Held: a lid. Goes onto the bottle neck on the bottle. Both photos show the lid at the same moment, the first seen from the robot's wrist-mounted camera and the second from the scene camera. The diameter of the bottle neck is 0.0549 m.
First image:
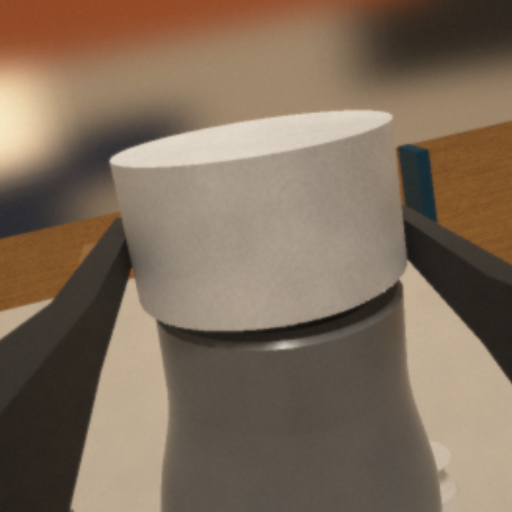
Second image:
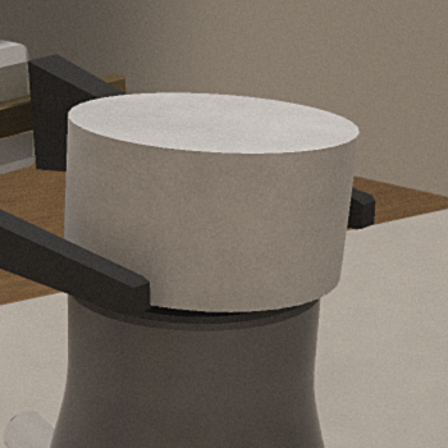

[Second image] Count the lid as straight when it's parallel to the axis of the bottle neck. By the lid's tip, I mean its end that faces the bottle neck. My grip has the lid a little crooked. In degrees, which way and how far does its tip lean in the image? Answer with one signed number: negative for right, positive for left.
2.2°
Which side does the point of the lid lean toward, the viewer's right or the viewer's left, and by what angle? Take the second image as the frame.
The viewer's left, 2.2°
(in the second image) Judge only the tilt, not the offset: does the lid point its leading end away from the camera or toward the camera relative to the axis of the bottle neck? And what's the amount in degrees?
Toward, 1.4 degrees
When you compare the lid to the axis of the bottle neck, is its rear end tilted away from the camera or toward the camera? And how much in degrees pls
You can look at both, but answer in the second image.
Away, 1.4 degrees
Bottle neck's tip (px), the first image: (277, 288)
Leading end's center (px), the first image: (272, 272)
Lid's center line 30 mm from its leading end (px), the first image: (251, 140)
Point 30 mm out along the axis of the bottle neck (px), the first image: (263, 155)
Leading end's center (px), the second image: (200, 265)
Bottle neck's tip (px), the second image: (193, 279)
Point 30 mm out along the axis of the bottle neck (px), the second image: (198, 142)
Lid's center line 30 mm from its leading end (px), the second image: (212, 125)
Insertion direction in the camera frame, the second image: [0.00, 0.90, 0.44]
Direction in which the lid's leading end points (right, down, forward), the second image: [-0.04, 0.91, 0.42]
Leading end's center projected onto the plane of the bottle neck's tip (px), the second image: (200, 280)
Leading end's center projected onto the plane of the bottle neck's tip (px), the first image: (273, 286)
